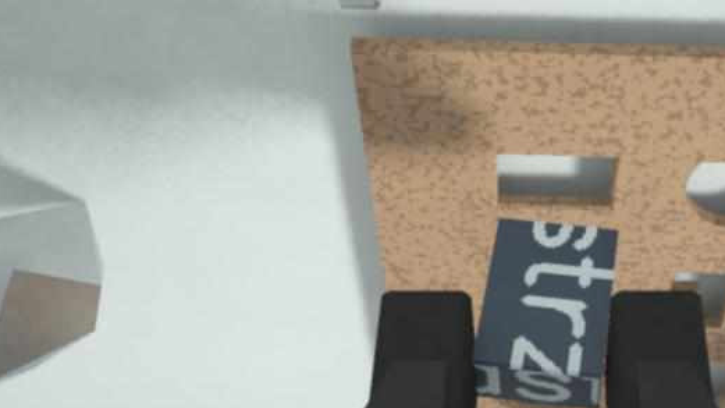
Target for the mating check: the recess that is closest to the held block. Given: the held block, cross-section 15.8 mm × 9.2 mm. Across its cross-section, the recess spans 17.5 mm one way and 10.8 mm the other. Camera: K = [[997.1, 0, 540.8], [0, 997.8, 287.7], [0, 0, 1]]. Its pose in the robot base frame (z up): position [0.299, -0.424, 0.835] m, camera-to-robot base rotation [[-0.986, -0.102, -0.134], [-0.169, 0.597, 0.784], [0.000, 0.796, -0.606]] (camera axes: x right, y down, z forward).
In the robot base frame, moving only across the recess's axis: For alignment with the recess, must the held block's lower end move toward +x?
no
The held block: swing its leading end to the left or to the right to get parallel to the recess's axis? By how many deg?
left, 8°
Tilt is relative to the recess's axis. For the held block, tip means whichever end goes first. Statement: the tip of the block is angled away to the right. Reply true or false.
true
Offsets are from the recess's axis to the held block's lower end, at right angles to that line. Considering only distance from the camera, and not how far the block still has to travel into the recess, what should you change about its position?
Move it farther from the camera
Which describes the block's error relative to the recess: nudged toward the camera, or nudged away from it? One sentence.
It's nudged toward the camera.
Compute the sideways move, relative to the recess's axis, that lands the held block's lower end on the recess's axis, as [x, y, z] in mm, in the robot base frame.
[-1.0, 7.2, 0.0]
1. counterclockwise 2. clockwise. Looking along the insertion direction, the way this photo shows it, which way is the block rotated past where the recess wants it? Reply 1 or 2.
1
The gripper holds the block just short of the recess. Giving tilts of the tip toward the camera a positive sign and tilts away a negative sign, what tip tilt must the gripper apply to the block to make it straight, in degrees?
-4°
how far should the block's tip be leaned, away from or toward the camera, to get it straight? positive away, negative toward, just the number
+4°
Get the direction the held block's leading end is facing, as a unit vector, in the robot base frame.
[-0.12, -0.09, -0.99]
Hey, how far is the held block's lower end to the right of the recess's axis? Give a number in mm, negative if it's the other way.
0
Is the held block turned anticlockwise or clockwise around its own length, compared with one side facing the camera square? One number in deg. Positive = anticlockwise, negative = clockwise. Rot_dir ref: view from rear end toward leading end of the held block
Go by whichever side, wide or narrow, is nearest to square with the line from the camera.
4
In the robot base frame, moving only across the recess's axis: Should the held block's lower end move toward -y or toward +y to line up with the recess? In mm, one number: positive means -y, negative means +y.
-7
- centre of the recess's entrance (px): (554, 183)
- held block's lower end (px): (558, 242)
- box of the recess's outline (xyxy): [497, 156, 615, 208]
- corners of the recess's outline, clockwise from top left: (497, 156), (615, 159), (609, 208), (497, 206)
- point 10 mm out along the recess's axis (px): (555, 233)
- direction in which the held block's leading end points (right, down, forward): [0.13, -0.83, 0.54]
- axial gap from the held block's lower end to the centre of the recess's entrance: 18 mm
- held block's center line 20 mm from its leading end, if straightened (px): (560, 366)
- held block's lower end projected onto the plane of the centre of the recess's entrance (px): (557, 149)
